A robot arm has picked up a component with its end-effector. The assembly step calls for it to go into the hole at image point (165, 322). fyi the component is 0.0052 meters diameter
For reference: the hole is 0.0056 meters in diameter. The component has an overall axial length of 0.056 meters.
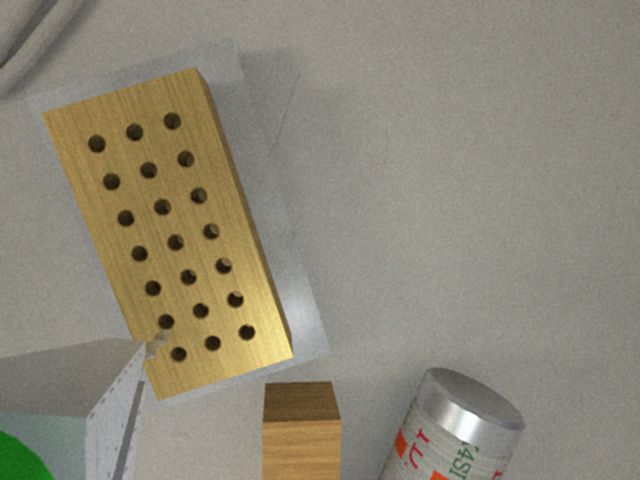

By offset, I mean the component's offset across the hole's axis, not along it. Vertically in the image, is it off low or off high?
Low
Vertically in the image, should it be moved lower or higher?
Higher
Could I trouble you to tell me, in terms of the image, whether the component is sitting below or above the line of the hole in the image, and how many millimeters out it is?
Below, 5 mm
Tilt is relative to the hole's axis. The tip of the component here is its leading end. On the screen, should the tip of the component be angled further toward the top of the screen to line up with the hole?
Yes
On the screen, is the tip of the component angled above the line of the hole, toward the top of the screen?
No
